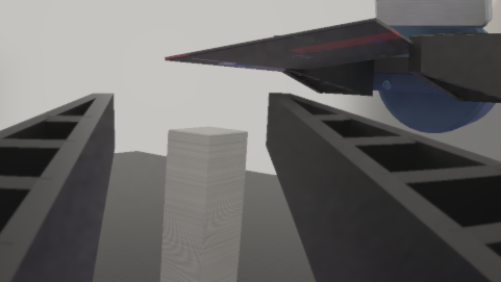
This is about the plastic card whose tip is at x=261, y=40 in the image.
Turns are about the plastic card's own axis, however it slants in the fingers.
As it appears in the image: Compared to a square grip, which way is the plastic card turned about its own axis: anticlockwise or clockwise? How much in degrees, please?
Anticlockwise, 10°
